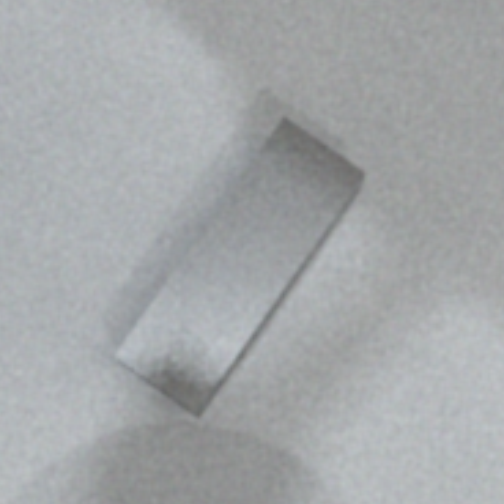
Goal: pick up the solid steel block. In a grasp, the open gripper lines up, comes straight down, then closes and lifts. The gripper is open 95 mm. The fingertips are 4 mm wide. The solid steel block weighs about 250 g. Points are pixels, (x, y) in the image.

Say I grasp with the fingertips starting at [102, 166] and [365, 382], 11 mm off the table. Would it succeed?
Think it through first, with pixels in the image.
Way in: clear.
The fingers overlap it by 3 mm from their tips.
Width at the pads: 27 mm
Once gripped, the pads press on it about 5° from head-on.
Weight: about 250 g
Center of mass: [240, 270], 3 mm horizontally from the middle of where it's gripped
The pads can hold that.
Answer: Yes
